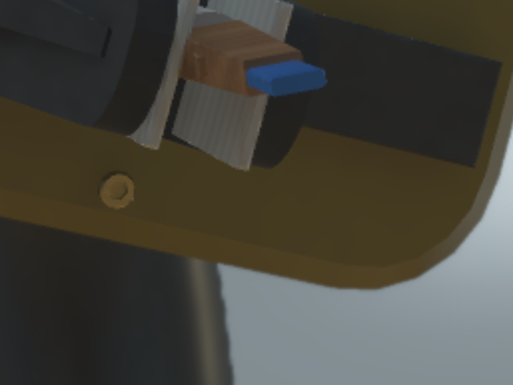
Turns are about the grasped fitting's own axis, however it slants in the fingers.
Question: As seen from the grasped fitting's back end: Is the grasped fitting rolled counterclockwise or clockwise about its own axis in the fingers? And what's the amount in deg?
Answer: 24° clockwise
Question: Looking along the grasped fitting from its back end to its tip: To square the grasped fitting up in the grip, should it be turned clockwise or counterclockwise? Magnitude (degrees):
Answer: 24° counterclockwise
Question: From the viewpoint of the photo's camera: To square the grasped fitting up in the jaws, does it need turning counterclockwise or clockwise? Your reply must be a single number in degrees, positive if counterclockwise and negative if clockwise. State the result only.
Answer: -24
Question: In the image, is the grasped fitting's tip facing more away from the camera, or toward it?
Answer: Toward
